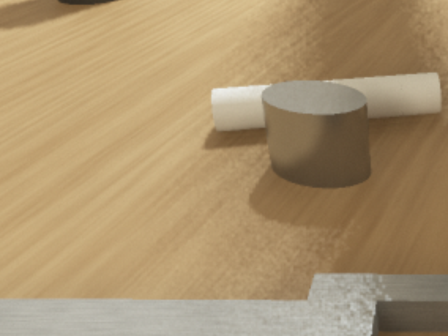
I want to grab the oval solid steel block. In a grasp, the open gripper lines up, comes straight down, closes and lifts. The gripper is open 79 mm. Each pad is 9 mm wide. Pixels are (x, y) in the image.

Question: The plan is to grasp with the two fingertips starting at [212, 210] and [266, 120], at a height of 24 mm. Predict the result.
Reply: A finger hits the oval solid steel block on the way in.
